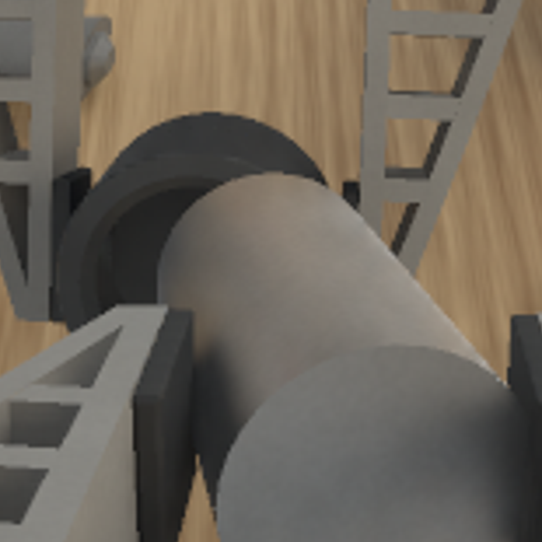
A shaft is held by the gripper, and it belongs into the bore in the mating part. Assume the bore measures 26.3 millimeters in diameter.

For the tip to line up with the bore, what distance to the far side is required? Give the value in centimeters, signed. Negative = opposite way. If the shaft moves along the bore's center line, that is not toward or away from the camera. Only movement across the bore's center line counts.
0.82
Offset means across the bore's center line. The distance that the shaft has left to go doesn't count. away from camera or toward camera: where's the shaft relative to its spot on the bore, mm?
toward camera, 8.2 mm
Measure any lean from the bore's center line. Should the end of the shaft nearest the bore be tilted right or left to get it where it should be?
right
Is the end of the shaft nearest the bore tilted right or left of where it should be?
left
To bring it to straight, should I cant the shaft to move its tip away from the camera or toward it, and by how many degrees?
Tip toward the camera, 4°
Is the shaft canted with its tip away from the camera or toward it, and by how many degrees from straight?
Tip away from the camera, 4°
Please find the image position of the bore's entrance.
(194, 289)
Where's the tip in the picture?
(268, 282)
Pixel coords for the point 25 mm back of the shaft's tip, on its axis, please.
(311, 363)
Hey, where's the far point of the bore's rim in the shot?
(168, 379)
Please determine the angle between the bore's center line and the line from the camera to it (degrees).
21°
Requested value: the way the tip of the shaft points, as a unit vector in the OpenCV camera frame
[-0.15, -0.19, 0.97]
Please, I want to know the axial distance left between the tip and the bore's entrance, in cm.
1.23 cm
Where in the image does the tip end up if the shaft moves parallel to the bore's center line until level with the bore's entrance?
(275, 249)
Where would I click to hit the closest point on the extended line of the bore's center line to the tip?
(181, 324)
